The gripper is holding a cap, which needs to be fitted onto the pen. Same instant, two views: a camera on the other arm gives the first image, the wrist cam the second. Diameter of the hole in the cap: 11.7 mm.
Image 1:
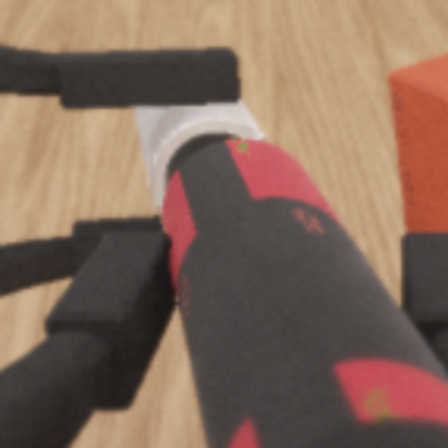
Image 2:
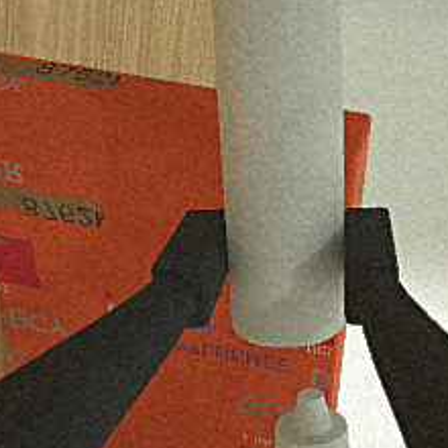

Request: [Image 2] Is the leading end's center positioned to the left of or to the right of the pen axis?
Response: Left
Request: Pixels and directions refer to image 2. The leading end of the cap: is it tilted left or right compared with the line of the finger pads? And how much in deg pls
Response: 0°
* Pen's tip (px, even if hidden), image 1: (227, 183)
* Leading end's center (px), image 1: (215, 182)
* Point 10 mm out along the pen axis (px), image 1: (218, 162)
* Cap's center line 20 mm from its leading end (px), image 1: (201, 144)
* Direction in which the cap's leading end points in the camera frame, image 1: [0.22, 0.34, -0.92]
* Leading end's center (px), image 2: (289, 323)
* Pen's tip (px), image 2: (310, 394)
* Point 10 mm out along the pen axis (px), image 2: (308, 326)
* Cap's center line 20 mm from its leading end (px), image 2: (283, 174)
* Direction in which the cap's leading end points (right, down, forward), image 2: [0.01, 0.94, 0.33]
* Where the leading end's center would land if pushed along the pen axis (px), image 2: (292, 395)
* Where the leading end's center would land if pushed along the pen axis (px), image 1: (225, 206)
